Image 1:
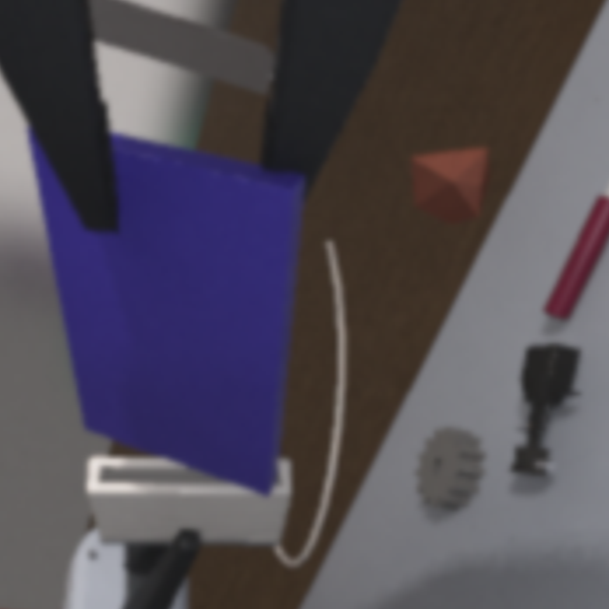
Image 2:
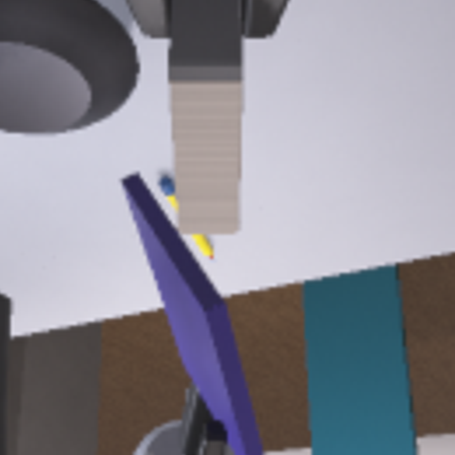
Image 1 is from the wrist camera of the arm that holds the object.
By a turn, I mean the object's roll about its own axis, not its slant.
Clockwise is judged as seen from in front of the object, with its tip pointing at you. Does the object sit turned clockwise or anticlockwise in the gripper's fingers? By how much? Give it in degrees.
Anticlockwise, 26°
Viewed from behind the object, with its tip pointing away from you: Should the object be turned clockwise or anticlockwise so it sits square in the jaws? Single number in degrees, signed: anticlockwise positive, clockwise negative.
26
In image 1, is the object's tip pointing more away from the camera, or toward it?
Away
